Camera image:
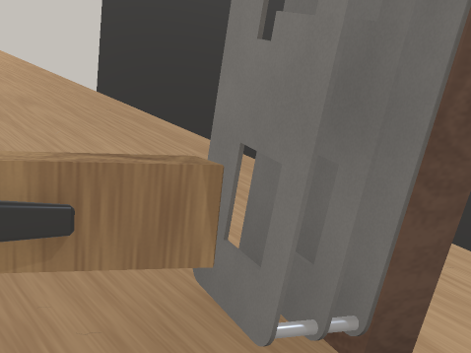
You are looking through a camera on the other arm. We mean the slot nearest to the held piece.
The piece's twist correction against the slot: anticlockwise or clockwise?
The twist correction is clockwise.

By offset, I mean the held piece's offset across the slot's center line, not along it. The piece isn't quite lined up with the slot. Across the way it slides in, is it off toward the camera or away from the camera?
toward

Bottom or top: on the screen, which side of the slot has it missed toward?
bottom

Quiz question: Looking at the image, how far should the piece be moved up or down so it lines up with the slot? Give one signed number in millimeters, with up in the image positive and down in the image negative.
+1.0 mm

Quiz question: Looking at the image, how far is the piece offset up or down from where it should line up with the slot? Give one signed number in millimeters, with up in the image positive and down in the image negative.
-1.0 mm

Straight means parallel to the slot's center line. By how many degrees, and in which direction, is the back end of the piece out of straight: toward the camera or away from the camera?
4°, away from the camera

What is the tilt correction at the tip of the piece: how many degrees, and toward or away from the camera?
4° away from the camera
